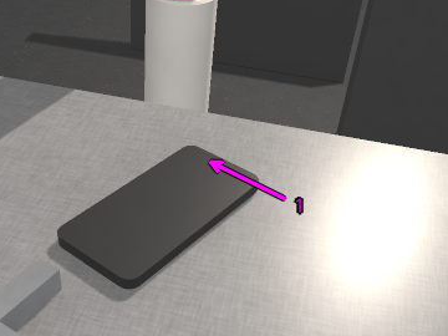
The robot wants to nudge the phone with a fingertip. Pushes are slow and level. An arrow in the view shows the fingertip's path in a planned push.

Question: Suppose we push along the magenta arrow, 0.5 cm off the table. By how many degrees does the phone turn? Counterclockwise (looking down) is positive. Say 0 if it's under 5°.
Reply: 26
